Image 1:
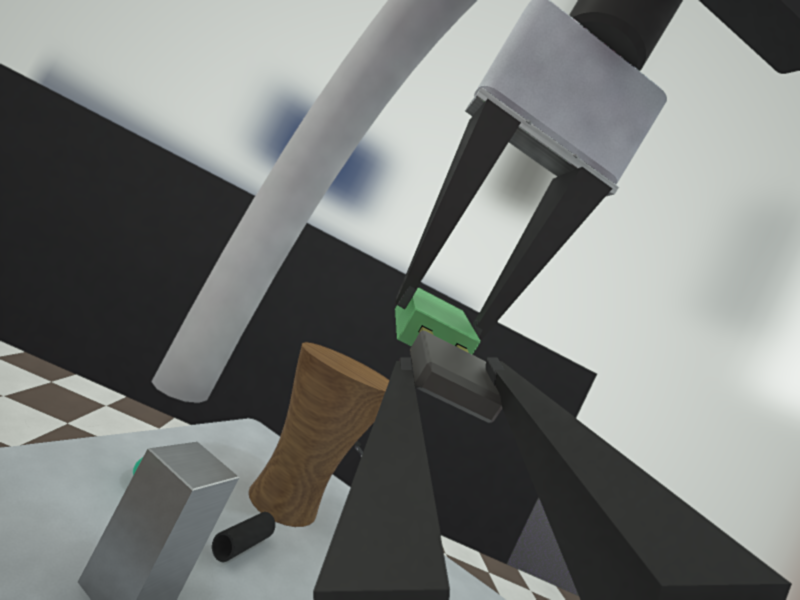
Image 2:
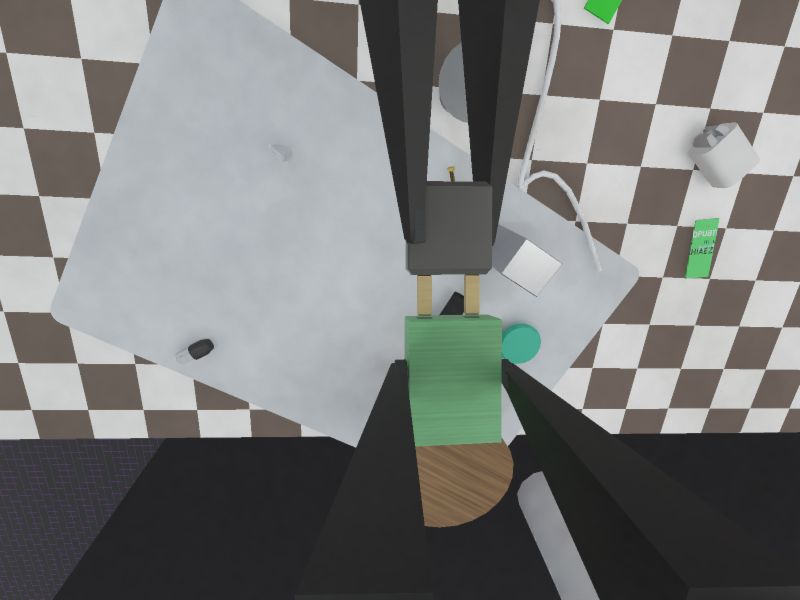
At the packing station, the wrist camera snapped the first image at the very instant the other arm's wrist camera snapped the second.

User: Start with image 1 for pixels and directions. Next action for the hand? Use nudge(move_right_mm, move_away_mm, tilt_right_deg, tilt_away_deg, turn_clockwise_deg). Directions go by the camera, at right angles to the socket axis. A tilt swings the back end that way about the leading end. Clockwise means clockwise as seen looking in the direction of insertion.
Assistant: nudge(0.1, -0.1, 0, 0, 0)
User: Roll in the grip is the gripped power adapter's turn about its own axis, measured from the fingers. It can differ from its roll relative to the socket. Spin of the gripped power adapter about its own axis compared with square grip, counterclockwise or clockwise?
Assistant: Clockwise
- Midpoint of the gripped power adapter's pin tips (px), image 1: (443, 340)
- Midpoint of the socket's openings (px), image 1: (442, 339)
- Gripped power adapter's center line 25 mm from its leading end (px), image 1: (449, 360)
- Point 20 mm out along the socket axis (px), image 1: (448, 354)
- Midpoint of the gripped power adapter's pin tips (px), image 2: (448, 314)
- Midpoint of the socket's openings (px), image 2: (448, 317)
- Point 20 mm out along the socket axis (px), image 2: (448, 273)
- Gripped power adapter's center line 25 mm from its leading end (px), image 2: (448, 260)
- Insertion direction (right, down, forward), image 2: [0.01, 1.00, 0.06]
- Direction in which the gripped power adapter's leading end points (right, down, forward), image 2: [0.01, 1.00, 0.06]
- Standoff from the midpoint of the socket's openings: 1 mm
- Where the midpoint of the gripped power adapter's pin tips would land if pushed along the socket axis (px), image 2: (448, 317)
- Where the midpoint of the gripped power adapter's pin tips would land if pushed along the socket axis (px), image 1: (442, 340)
